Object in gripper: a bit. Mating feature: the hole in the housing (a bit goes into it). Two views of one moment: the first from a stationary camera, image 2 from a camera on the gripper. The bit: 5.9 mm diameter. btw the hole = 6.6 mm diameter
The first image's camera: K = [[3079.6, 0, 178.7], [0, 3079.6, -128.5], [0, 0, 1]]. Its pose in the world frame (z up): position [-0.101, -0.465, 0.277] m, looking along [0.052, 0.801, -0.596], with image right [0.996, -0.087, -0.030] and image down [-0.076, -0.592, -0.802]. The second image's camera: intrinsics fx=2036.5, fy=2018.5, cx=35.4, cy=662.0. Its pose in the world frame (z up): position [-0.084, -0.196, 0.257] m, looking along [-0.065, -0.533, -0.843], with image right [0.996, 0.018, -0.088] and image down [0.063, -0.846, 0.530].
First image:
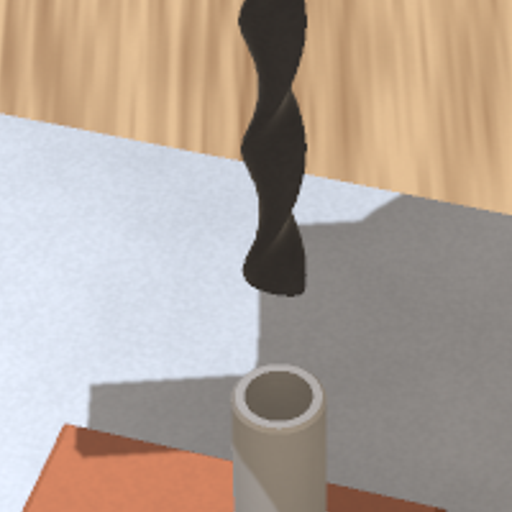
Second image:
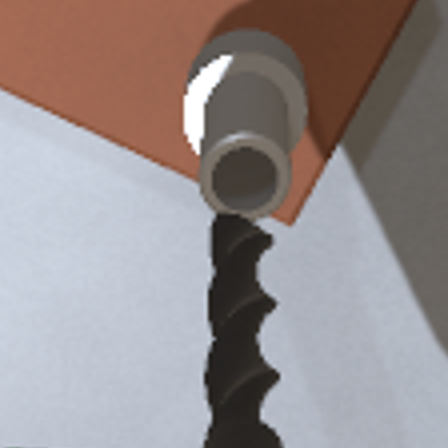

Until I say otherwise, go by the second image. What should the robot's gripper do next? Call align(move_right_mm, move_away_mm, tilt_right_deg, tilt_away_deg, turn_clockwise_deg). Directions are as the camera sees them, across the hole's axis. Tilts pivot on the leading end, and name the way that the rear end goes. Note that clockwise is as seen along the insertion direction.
align(0.2, 0.0, 0, 0, 0)
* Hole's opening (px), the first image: [278, 395]
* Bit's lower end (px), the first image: [274, 284]
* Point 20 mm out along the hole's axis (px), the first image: [276, 241]
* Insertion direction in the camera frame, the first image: [0.03, 0.80, 0.60]
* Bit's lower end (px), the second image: [242, 231]
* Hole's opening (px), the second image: [244, 179]
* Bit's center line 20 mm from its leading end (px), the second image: [242, 316]
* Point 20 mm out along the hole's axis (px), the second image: [244, 252]
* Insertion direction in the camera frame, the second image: [0.09, -0.53, 0.84]
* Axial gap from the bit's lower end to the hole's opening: 14.7 mm
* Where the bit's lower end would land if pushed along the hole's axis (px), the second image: [242, 179]
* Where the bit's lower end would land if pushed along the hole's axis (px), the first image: [276, 395]
